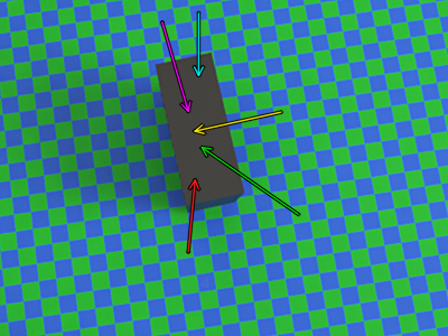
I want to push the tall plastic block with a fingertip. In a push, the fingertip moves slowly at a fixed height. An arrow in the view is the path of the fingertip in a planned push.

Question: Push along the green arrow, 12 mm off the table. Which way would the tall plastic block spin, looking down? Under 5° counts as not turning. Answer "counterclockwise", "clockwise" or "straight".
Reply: clockwise
